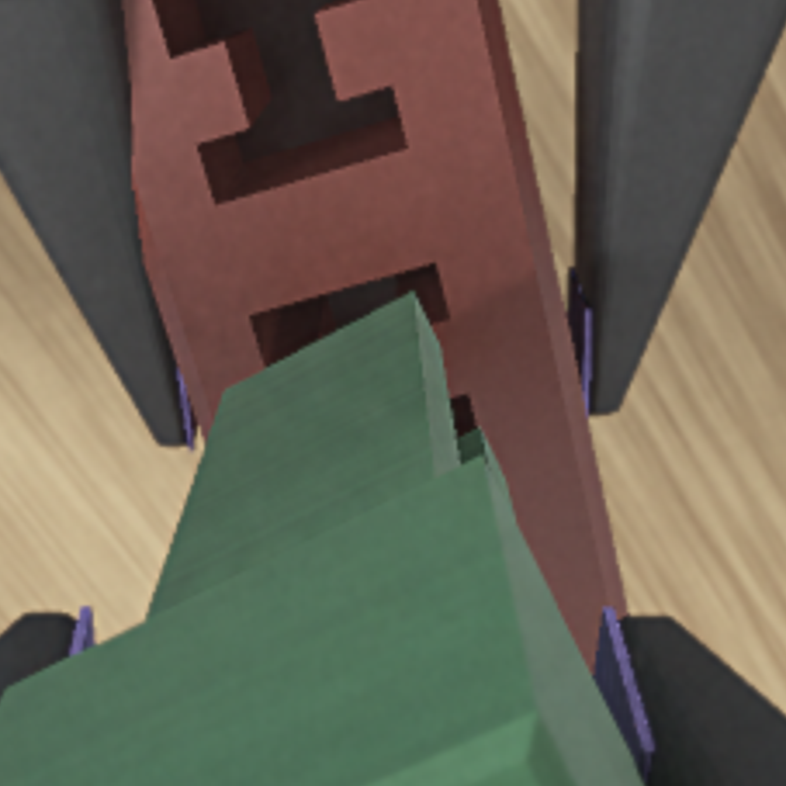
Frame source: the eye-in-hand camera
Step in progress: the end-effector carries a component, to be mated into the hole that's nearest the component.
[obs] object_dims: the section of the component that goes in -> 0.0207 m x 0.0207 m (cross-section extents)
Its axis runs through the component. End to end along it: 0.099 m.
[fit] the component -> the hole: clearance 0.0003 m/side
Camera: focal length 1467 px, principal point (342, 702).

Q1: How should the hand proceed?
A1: Roll the component 11.9 degrees clockwise, as seen from its tail end. Then push it straight in.
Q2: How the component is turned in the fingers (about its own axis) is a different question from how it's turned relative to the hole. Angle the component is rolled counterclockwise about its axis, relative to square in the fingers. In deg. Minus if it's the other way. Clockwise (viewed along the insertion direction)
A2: 28.3
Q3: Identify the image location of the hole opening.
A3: (367, 382)
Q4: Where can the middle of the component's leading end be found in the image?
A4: (366, 434)
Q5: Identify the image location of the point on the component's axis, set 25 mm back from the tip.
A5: (364, 519)
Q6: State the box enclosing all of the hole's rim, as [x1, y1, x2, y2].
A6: [256, 267, 474, 488]
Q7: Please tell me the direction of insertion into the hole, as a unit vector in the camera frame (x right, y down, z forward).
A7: [0.02, -0.45, 0.89]
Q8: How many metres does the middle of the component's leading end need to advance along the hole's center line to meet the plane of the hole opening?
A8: Can't tell exactly from nearly end-on: probably 0.0070 to 0.0250 m. A look from the side would help.
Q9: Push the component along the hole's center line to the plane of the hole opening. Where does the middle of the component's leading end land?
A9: (367, 381)
